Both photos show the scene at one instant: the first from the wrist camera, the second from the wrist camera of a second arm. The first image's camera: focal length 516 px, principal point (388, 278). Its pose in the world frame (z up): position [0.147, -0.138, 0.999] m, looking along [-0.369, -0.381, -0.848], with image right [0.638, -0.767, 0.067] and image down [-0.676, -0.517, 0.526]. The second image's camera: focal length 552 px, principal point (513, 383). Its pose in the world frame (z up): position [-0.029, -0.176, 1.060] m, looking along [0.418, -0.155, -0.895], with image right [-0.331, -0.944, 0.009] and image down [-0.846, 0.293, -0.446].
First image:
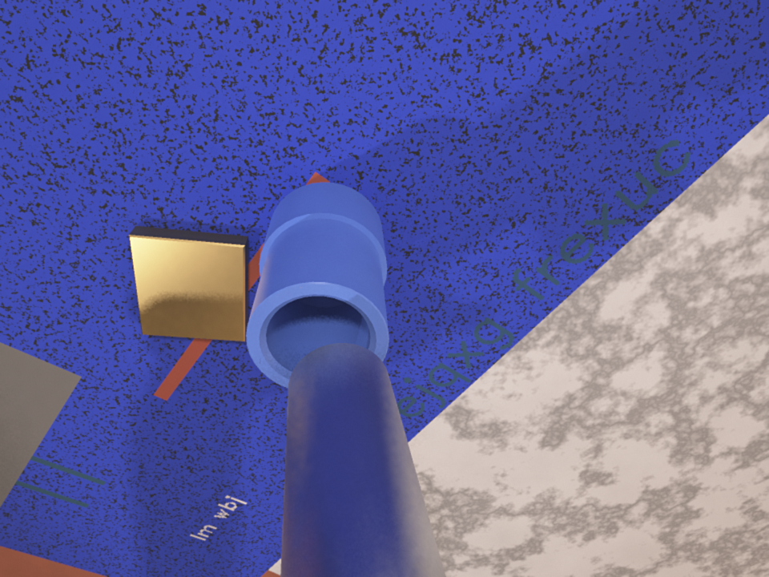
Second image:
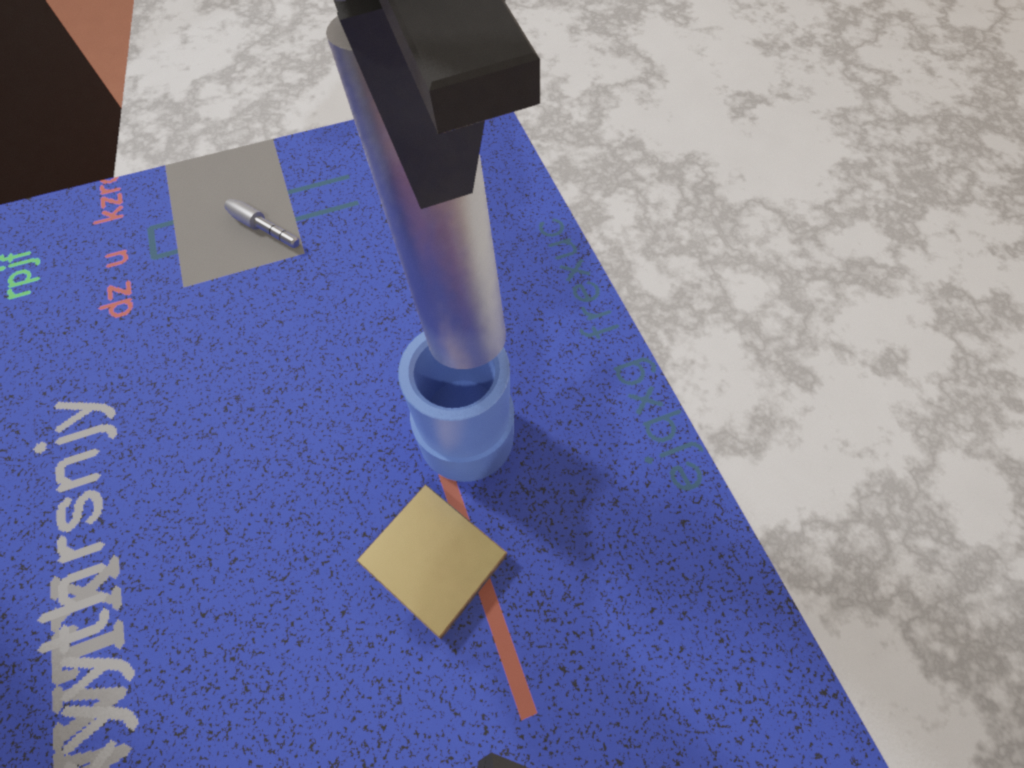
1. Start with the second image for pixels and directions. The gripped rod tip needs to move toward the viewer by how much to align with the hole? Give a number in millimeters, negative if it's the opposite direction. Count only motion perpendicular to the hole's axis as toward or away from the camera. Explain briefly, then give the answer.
The second image: tip at (467, 338), hole at (454, 368)
The first image: tip at (339, 387), hole at (318, 342)
Let g be the gap along the axis, d the offset away from the second image's camera, and s the offset to the right in the second image
s ≈ 6.2 mm
In the second image it looks 9.6 mm out along the axis: 0.48 g + 0.88 d - 0.03 s = 9.6
In the first image it looks 11.4 mm out along the axis: 0.63 g - 0.58 d + 0.52 s = 11.4
Solving: g = 15.5 mm, d = 2.7 mm
Answer: 2.7
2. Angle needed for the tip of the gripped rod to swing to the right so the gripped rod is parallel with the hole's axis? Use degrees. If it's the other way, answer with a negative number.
-4
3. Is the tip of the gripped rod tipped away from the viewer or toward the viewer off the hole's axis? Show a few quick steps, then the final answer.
If it were straight, the gripped rod would be seen about 31° from end-on
It's seen about 42° from end-on
Its rear end leans 42 - 31 = 11° away from the viewer, so its tip points toward the viewer
Answer: toward
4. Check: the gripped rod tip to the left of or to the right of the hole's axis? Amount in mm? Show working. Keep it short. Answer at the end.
Tip at (467, 338), hole at (454, 368)
Gap along the axis ≈ 15.6 mm
Pushed straight in, it lands at (470, 359)
Its miss has a component of 17.1 px to the right
Scale that way ≈ 2.73 px/mm
Offset = 17.1 / 2.73 = 6.3 mm
Answer: right, 6.3 mm
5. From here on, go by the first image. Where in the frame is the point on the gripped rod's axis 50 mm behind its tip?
(358, 547)
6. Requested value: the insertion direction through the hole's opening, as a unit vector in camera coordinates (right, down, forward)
[-0.07, -0.53, 0.85]
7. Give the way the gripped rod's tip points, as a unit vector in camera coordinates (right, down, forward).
[-0.15, -0.37, 0.91]
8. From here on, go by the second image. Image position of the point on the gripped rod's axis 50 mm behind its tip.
(438, 217)
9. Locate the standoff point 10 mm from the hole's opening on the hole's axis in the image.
(451, 355)
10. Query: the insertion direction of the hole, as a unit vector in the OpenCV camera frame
[-0.01, 0.45, 0.90]
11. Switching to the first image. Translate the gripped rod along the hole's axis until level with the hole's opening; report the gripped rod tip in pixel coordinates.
(340, 349)
